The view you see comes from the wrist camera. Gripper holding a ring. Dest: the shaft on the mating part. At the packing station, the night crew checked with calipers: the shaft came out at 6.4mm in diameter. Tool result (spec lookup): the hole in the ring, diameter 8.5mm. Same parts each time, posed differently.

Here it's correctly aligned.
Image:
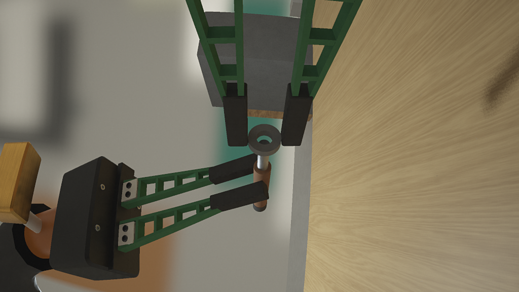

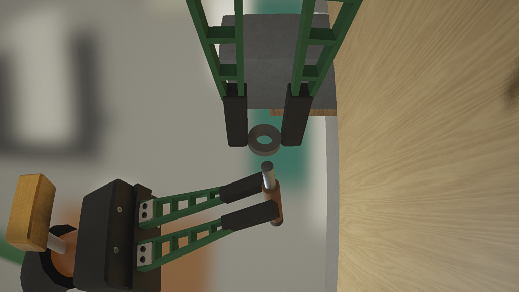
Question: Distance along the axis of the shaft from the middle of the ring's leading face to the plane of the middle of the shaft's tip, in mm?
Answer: 2.7 mm
